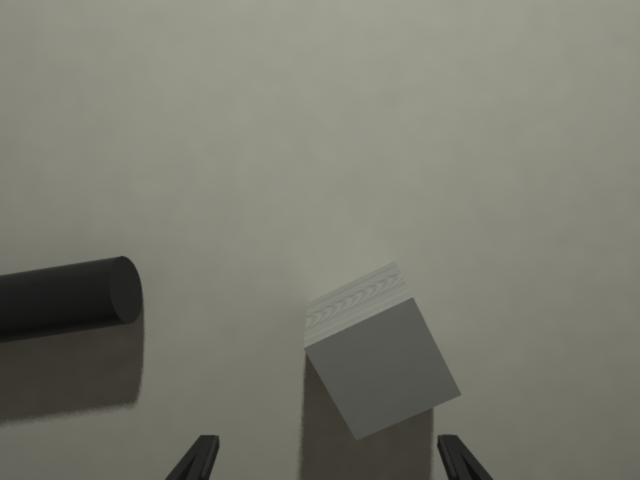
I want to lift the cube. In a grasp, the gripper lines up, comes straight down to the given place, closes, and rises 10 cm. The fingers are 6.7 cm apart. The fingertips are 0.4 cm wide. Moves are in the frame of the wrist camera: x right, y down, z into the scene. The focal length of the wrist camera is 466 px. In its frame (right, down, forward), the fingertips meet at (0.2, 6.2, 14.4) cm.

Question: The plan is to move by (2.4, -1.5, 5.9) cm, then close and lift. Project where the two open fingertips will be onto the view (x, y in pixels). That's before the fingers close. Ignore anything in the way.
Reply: (303, 346) and (457, 346)

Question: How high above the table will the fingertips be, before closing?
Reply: 2.6 cm

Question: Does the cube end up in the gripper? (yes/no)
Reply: yes

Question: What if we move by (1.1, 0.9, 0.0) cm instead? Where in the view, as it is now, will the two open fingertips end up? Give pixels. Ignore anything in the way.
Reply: (255, 469) and (473, 469)

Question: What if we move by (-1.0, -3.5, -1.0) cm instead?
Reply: (177, 334) and (410, 333)

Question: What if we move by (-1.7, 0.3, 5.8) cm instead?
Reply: (210, 391) and (364, 390)

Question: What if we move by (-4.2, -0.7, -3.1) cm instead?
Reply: (17, 468) and (295, 468)

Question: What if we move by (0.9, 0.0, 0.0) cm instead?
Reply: (249, 439) and (466, 439)

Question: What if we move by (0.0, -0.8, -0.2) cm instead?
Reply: (217, 417) and (439, 417)
